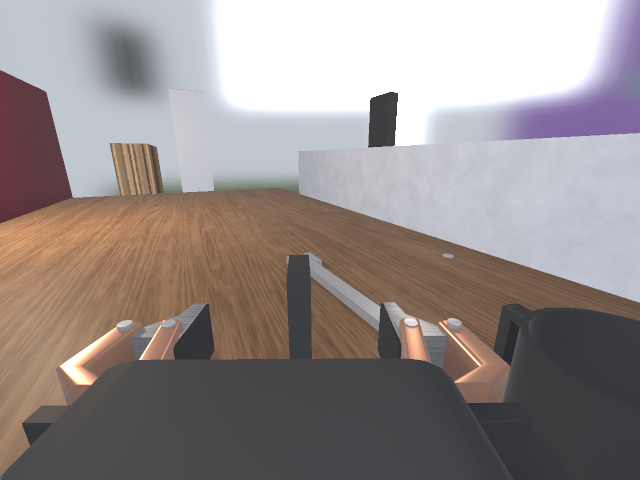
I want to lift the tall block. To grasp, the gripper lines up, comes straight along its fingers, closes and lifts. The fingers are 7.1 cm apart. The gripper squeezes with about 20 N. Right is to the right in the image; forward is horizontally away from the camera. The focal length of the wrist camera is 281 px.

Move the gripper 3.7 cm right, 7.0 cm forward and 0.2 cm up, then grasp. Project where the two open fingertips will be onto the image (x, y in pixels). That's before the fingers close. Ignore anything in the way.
(306, 263) and (414, 262)

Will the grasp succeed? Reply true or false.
false

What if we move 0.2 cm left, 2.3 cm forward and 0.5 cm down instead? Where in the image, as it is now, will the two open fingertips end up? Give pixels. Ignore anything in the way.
(225, 310) and (365, 309)

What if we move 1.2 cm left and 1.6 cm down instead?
(188, 360) and (349, 359)

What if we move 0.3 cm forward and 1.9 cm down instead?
(219, 358) and (375, 358)

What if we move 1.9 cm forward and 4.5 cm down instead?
(234, 379) and (367, 379)

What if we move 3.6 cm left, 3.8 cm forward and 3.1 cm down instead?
(180, 335) and (301, 334)

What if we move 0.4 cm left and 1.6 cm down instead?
(206, 360) and (366, 359)

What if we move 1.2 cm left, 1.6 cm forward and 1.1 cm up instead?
(197, 287) and (348, 287)
